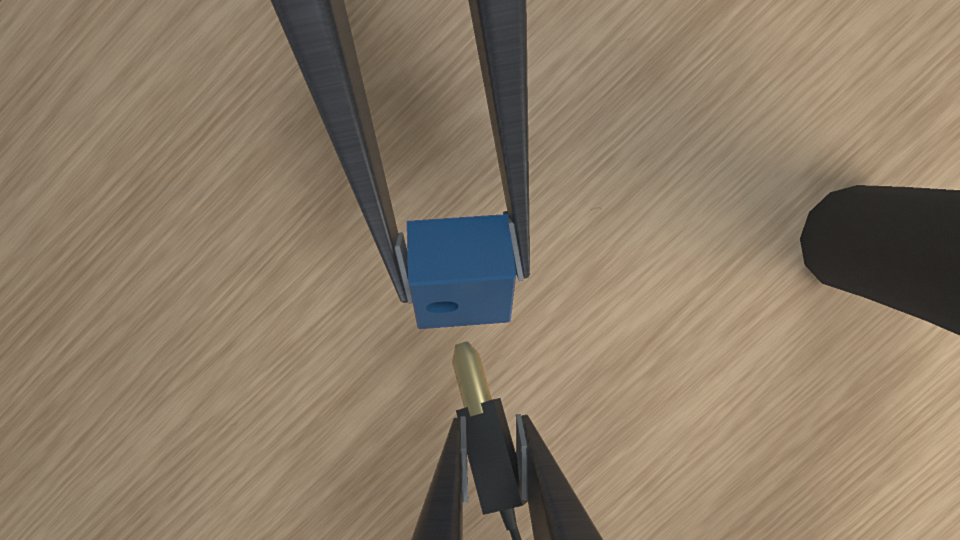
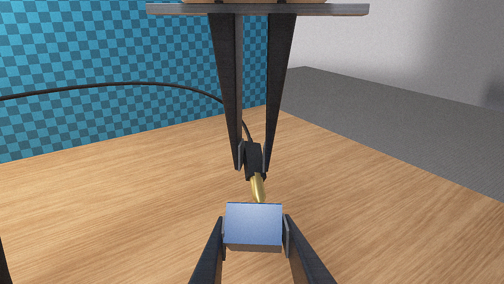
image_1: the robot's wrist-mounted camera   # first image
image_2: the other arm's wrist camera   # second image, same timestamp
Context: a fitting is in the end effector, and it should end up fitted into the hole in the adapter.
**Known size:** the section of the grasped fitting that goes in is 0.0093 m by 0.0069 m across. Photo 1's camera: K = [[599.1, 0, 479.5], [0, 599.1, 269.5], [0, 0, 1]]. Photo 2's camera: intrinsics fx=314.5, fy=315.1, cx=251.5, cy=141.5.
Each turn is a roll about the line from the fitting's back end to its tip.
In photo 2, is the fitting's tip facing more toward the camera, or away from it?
Toward

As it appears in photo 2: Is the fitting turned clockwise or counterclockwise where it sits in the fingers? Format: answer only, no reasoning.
Clockwise
